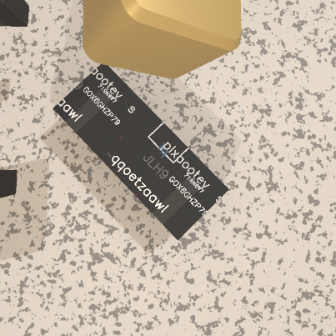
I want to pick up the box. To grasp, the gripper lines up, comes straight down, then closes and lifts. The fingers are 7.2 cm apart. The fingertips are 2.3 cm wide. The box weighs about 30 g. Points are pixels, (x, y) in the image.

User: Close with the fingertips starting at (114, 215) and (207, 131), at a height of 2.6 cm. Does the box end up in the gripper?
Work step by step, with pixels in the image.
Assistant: Way in: clear.
The fingers overlap it by 0.3 cm from their tips.
Width at the pads: 4.0 cm
Once gripped, the pads press on it head-on.
Weight: about 30 g
Center of mass: (142, 150), 1.9 cm horizontally from the middle of where it's gripped
The pads can hold that.
Answer: Yes
